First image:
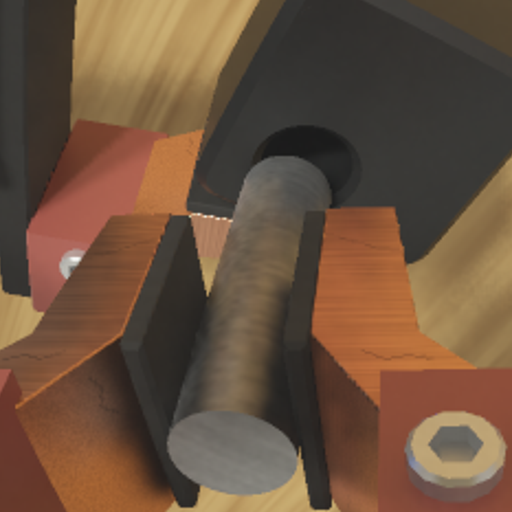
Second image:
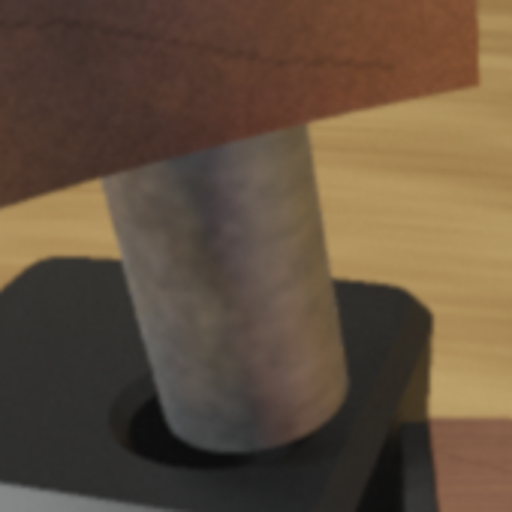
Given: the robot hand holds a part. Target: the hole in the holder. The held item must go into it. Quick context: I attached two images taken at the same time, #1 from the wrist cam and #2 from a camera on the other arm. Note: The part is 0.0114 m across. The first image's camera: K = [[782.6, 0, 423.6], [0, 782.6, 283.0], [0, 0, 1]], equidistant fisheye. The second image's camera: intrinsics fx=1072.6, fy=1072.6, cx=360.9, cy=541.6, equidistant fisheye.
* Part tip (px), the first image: (286, 194)
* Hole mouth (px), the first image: (306, 170)
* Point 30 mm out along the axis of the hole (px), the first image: (297, 356)
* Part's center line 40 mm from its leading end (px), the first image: (236, 434)
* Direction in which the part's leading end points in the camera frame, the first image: [-0.02, -0.61, 0.79]
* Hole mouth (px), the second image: (217, 407)
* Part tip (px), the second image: (255, 392)
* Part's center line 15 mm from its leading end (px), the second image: (207, 171)
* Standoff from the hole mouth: 2.2 mm
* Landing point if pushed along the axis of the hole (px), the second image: (257, 422)
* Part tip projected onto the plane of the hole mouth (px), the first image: (287, 184)
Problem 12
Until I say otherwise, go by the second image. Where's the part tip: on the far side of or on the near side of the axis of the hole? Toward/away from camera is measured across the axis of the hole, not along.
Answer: Near side
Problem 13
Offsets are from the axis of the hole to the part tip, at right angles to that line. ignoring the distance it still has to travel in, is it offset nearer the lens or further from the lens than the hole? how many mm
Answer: nearer the lens, 2.2 mm
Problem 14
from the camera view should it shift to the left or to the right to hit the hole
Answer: to the left
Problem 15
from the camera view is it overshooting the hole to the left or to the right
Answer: to the right
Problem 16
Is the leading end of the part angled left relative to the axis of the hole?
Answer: No
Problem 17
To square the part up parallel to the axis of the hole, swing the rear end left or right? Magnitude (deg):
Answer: Right, 8 degrees
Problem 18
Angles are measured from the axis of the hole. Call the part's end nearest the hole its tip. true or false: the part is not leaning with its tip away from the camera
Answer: false
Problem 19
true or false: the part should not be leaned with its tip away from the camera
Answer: true
